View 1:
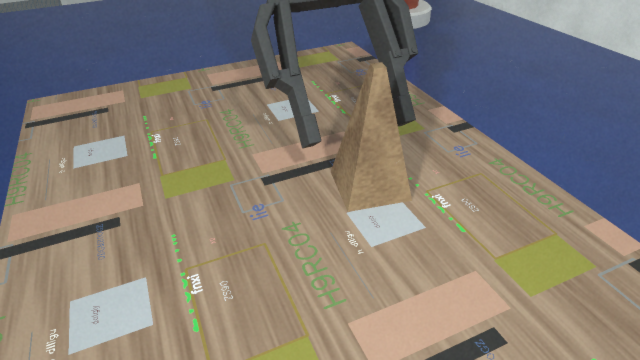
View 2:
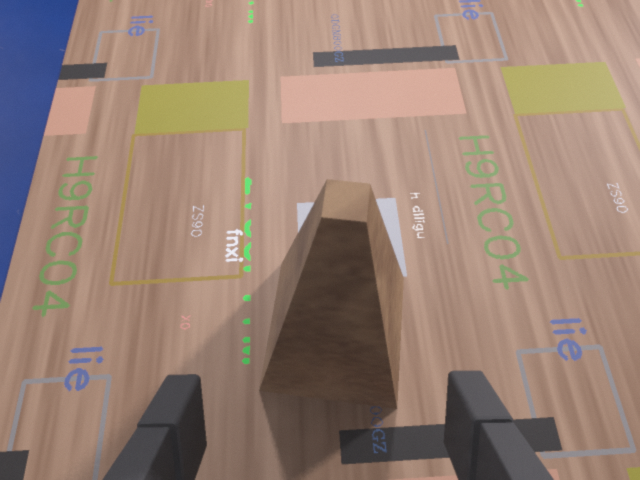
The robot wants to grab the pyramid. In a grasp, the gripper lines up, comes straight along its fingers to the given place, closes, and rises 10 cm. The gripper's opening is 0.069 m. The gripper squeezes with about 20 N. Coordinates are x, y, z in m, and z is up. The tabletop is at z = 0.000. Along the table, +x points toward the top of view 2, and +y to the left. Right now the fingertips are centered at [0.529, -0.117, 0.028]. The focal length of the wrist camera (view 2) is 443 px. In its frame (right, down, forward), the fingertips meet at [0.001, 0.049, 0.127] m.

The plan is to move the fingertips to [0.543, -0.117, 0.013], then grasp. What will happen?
It's held firmly, and lifts cleanly.

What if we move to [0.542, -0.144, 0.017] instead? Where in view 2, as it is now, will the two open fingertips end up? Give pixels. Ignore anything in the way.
[300, 372] and [515, 369]

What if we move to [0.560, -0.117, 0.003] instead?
[229, 326] and [417, 323]

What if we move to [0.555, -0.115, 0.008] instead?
[222, 338] and [417, 335]
